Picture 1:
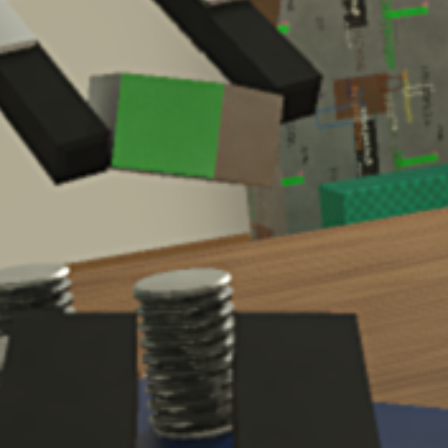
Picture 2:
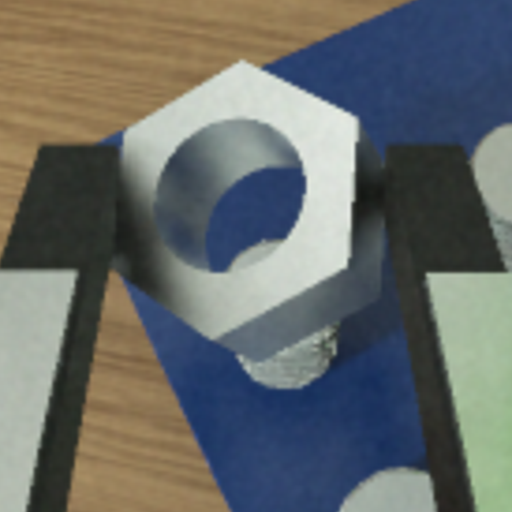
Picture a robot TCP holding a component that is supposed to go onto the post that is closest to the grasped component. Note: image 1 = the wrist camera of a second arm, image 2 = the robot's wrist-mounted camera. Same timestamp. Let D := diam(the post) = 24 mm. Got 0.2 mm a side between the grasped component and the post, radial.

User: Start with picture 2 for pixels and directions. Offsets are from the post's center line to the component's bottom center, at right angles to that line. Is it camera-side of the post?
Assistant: No.
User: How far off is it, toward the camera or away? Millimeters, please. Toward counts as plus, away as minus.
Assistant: -3.7 mm
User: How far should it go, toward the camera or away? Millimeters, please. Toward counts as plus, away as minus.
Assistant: +3.7 mm
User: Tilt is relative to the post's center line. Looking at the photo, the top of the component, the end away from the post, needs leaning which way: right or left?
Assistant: right
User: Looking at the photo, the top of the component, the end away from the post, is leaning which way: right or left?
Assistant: left
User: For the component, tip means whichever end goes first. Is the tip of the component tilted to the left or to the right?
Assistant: The tip is tilted to the right.
